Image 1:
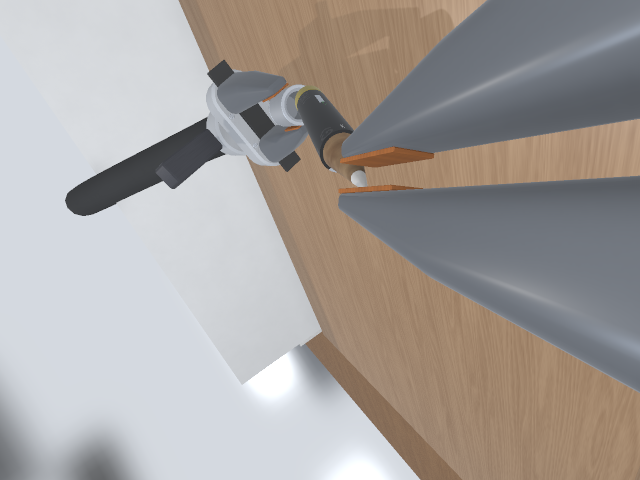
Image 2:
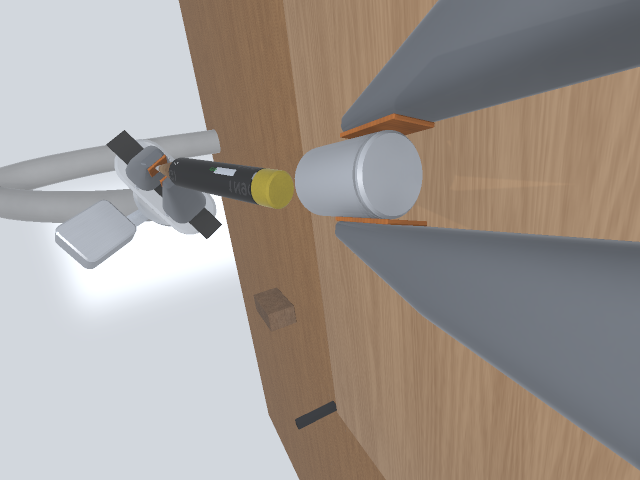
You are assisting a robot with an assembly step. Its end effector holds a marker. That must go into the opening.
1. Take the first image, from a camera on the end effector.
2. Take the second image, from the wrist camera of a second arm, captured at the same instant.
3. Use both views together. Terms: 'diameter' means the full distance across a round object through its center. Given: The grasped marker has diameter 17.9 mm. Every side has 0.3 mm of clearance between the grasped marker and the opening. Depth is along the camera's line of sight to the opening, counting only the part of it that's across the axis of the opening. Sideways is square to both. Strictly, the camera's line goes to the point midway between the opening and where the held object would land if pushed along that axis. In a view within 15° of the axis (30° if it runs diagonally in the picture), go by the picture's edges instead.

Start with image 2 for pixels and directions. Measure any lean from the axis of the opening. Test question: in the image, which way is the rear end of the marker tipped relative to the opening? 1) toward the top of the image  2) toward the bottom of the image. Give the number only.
1
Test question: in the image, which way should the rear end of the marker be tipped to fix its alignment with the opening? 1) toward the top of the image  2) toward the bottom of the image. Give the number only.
2
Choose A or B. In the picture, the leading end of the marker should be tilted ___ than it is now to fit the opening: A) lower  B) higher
B
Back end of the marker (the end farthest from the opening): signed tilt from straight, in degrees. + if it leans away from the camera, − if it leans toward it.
-18°
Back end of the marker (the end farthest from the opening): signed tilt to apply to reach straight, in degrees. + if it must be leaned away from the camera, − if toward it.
18°
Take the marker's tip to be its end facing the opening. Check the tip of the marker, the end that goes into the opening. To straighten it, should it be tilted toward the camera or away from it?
Toward the camera
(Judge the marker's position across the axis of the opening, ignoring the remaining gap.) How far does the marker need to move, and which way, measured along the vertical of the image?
2.0 mm toward the top
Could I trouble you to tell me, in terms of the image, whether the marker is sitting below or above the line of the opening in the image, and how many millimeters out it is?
Below, 2.0 mm
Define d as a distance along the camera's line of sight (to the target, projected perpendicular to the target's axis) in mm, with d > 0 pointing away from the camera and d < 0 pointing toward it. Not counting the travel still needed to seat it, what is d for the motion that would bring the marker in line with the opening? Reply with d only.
3.4
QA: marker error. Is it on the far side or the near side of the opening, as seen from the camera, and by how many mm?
Near side, 3.4 mm
